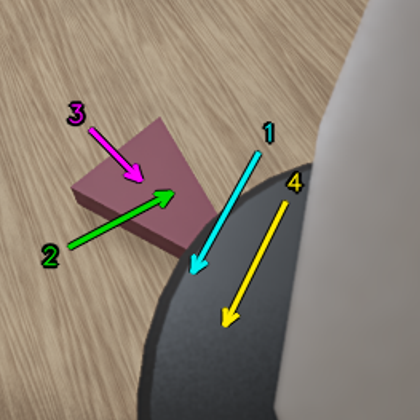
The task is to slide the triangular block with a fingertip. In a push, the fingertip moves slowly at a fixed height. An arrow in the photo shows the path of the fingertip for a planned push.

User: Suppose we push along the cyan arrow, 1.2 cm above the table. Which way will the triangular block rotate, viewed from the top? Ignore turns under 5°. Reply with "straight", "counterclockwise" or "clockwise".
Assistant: clockwise
